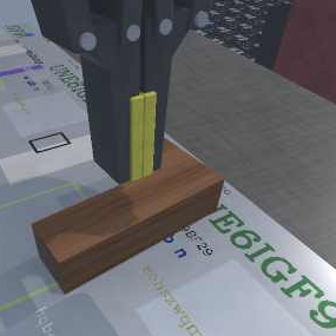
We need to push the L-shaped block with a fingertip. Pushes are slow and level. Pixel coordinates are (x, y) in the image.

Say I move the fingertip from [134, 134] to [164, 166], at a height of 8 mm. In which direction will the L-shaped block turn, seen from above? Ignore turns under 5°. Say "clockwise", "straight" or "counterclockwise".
clockwise
